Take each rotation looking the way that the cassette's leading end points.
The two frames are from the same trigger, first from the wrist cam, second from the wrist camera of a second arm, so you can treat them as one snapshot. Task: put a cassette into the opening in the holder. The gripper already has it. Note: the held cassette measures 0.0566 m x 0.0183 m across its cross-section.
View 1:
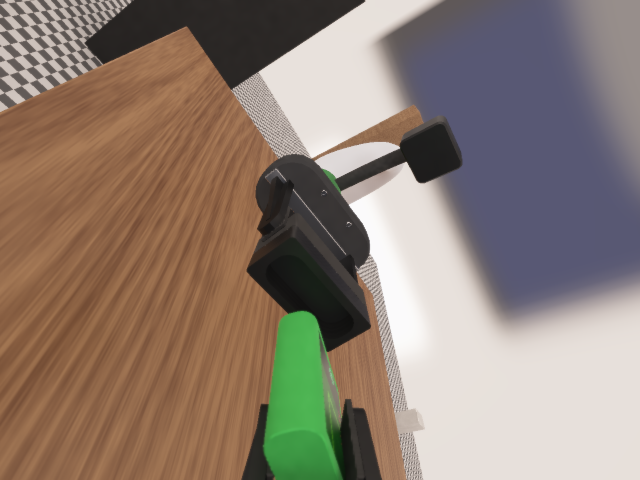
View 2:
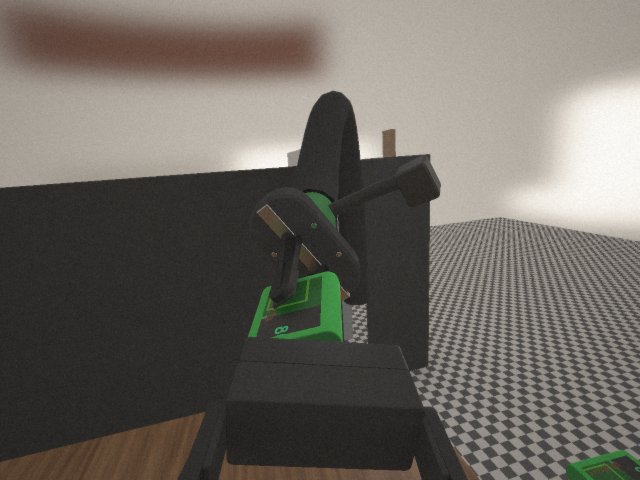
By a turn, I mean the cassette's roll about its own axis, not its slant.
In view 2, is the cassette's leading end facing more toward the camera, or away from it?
toward
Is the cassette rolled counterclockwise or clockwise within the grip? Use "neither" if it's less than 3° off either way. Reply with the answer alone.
counterclockwise
